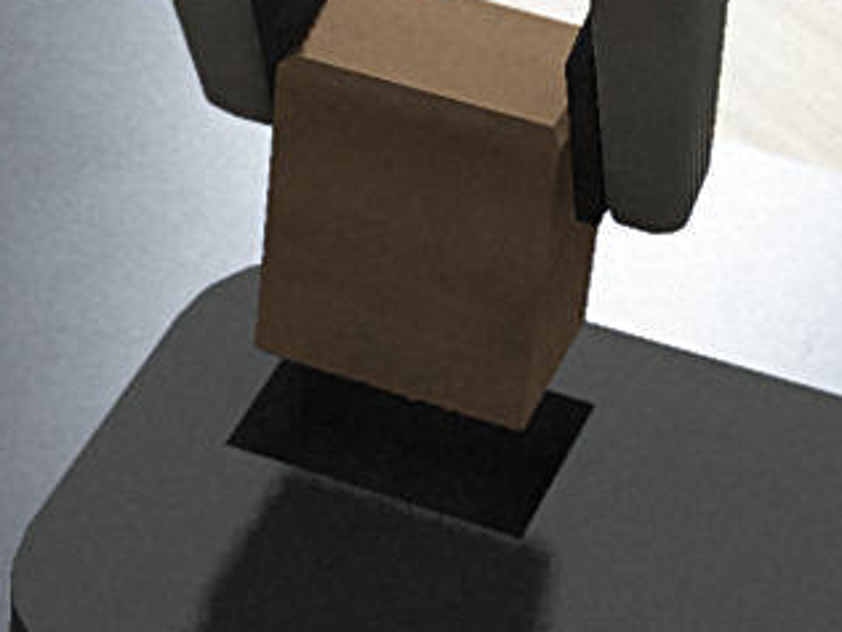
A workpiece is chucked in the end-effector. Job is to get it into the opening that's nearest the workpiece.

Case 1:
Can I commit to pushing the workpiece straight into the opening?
Yes. It's lined up and straight, so push it straight in.
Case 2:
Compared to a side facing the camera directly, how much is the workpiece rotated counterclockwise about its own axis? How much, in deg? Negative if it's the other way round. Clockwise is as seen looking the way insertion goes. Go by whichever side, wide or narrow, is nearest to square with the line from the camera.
-16
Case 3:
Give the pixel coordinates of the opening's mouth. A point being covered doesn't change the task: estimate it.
(411, 424)
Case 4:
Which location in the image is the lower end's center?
(420, 343)
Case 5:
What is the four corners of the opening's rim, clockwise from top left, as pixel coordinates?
(309, 316), (596, 404), (521, 539), (224, 444)
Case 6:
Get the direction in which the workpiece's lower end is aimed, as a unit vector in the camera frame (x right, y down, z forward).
[0.00, 0.80, 0.61]
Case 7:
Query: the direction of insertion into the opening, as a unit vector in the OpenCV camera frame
[0.00, 0.80, 0.61]
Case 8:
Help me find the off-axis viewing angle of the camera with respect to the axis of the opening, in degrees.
50°
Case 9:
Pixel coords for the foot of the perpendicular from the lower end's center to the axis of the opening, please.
(420, 342)
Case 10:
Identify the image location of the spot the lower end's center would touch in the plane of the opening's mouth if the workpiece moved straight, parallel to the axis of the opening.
(411, 424)
